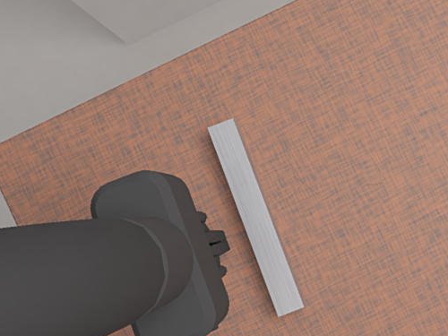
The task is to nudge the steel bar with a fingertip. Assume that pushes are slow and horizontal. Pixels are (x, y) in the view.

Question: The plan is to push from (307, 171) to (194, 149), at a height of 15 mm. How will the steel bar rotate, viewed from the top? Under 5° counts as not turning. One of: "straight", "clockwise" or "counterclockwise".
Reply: counterclockwise
